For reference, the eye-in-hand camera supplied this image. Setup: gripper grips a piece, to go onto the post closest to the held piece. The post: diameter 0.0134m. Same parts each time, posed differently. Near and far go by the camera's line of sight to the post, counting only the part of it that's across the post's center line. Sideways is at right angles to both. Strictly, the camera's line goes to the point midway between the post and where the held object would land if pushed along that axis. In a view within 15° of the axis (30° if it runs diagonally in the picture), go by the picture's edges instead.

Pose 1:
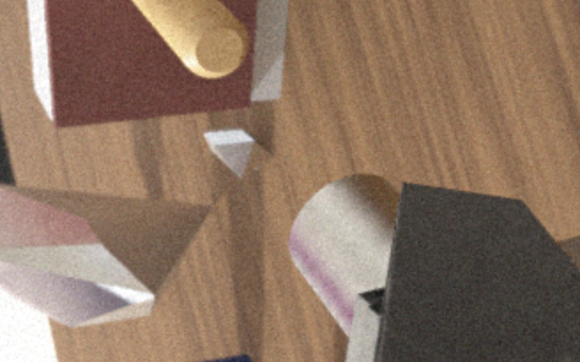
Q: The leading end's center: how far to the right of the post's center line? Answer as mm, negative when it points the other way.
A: -4
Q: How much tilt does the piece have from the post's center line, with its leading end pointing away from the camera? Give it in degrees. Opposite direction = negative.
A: 1
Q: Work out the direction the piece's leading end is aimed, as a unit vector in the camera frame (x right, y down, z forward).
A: [-0.55, -0.52, 0.65]

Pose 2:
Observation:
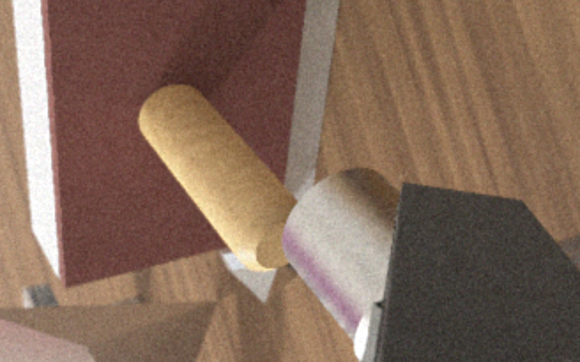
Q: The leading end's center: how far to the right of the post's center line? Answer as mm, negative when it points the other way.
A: 9
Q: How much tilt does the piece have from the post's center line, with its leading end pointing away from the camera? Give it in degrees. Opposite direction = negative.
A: 0
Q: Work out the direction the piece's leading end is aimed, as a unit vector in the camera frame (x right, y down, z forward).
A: [-0.60, -0.54, 0.59]

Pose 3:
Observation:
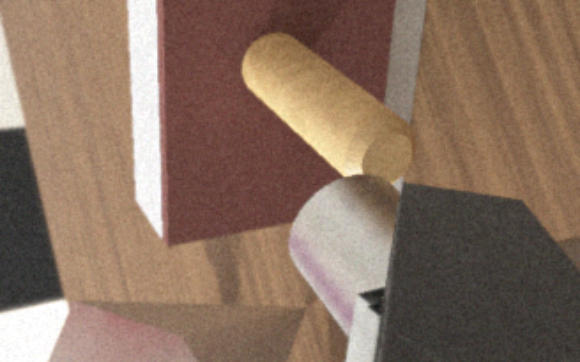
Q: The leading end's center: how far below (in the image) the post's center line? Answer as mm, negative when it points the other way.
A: 12
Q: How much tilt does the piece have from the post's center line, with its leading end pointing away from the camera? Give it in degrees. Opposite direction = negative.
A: -3
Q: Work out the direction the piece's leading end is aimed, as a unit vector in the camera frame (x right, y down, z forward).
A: [-0.55, -0.52, 0.65]

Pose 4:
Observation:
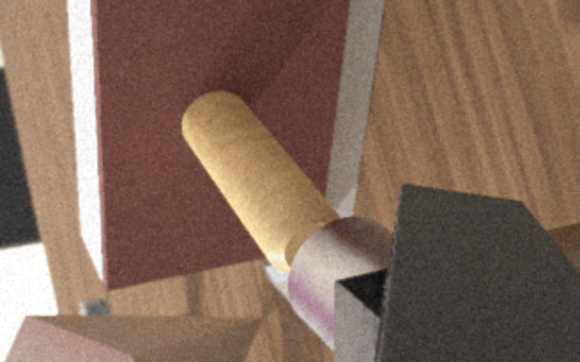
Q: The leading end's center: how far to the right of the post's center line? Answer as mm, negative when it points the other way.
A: 2
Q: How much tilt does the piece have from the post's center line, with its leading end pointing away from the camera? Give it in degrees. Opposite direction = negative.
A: 11
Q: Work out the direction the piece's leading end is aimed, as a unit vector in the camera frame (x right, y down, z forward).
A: [-0.57, -0.31, 0.76]

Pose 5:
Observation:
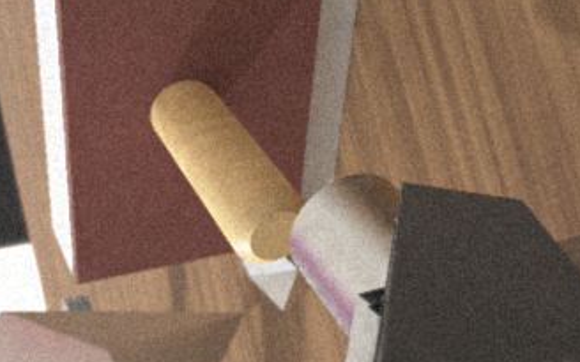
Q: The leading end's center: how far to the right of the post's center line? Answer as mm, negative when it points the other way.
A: 9
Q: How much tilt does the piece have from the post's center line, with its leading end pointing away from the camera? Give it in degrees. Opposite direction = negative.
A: 0
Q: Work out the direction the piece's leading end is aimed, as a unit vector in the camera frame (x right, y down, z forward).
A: [-0.55, -0.52, 0.65]
